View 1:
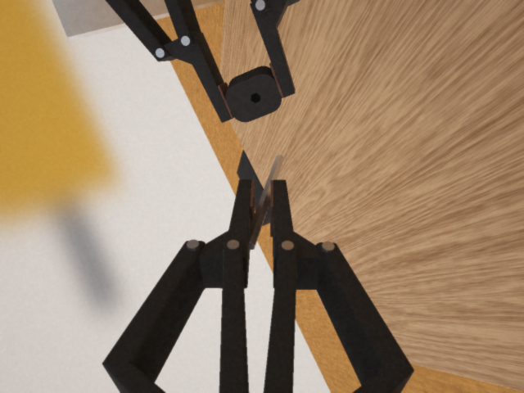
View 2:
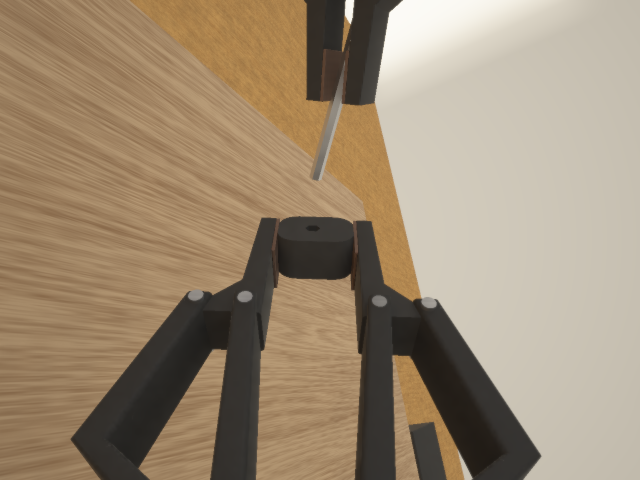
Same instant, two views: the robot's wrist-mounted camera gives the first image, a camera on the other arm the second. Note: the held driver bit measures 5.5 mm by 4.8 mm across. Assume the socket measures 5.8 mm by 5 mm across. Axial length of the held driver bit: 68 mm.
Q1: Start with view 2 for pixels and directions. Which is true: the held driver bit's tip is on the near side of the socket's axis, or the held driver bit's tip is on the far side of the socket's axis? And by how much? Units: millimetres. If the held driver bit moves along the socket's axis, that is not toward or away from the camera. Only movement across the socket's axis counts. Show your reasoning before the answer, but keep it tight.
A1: View 2: tip at (315, 178), socket at (312, 228)
View 1: tip at (280, 158), socket at (255, 98)
Let g be the gap along the axis, d the offset away from view 2's camera, and s the offset to the right in view 2
s ≈ 0.5 mm
In view 2 it looks 21.9 mm out along the axis: 0.9 g + 0.43 d = 21.9
In view 1 it looks 31.5 mm out along the axis: 0.33 g + 0.82 d + 0.46 s = 31.5
Solving: g = 7.6 mm, d = 35.1 mm
=> far side, 35.1 mm
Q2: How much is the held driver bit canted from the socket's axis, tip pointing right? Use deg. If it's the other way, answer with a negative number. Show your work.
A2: Tip at (315, 178)
30 mm back along its center line: (333, 112)
If it were straight, that would be at (316, 109)
The difference has a component of 17.1 px right
At about 2.43 px/mm, that's 17.1 / 2.43 = 7.0 mm
Its rear end leans asin(7.0 / 30) = 13° that way, so its tip points left
=> -13
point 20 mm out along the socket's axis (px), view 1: (254, 112)
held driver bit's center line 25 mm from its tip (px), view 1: (270, 184)
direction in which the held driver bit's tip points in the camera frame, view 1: [0.23, -0.62, 0.75]
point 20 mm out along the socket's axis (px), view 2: (313, 177)
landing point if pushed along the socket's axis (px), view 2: (314, 195)
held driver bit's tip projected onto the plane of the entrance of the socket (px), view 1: (279, 152)
